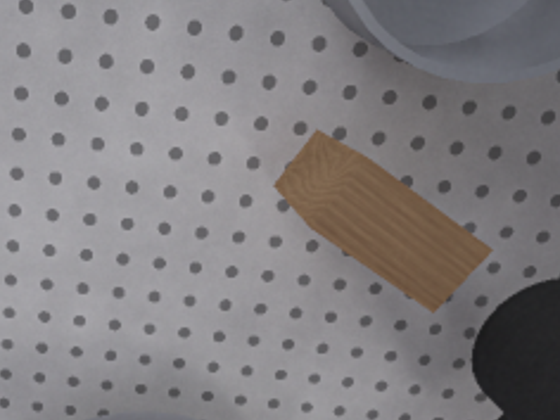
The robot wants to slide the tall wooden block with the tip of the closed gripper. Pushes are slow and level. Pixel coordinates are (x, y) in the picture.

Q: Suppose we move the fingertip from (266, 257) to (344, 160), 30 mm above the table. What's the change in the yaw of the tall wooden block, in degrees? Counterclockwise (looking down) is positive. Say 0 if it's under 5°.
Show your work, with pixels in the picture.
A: In the picture, it goes mostly up.
The center of mass is at (370, 214).
The push's line passes left of the center of mass.
Pushing up, left of the center of mass, turns it clockwise.
Answer: -51
